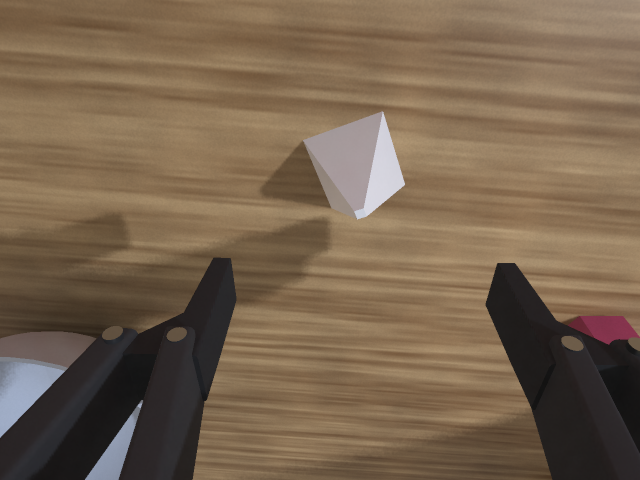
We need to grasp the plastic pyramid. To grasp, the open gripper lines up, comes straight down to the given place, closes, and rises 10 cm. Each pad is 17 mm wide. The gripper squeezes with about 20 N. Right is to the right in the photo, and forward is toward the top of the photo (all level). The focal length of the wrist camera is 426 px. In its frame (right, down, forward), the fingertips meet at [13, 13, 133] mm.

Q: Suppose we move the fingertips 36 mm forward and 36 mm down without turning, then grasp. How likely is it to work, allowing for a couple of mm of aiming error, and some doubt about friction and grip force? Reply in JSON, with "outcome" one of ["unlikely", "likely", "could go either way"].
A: {"outcome": "unlikely"}

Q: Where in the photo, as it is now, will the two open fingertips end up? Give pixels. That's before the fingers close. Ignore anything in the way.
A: [244, 130] and [483, 132]

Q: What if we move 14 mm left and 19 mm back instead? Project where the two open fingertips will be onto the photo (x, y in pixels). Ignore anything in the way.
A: [200, 322] and [437, 327]

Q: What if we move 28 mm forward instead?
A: [222, 202] and [513, 207]
